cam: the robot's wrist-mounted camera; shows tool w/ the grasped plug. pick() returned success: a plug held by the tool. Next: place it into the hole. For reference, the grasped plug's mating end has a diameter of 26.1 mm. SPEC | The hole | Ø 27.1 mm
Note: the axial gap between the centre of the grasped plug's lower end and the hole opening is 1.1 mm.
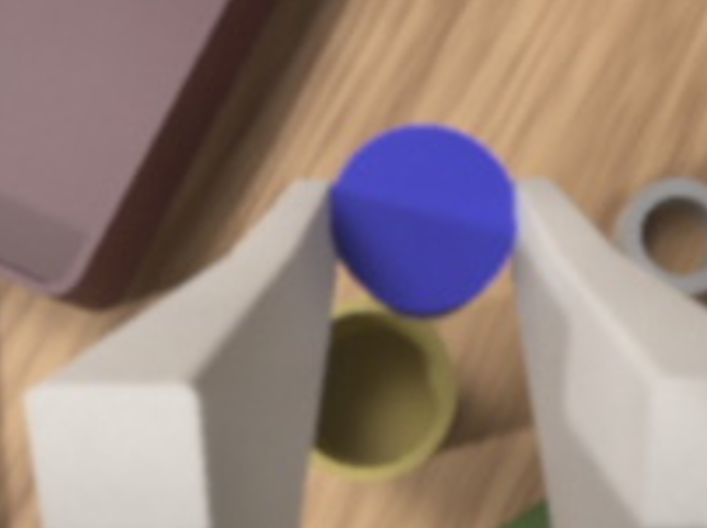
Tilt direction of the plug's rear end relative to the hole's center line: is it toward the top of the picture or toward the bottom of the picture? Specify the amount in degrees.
0°
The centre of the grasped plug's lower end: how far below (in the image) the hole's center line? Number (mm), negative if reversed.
-23
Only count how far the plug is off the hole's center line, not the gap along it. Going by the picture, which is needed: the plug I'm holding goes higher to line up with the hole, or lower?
lower
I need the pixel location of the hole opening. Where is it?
(365, 388)
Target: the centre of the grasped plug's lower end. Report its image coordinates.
(424, 253)
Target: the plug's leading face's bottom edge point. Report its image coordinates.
(423, 320)
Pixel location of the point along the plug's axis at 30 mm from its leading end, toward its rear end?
(423, 220)
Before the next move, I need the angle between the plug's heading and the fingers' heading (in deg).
30°
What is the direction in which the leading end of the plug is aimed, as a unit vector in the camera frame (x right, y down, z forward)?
[-0.01, 0.21, 0.98]
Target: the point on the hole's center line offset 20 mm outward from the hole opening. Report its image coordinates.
(358, 382)
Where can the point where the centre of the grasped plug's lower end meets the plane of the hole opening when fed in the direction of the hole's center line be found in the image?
(424, 254)
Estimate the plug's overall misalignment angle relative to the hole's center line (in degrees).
0°
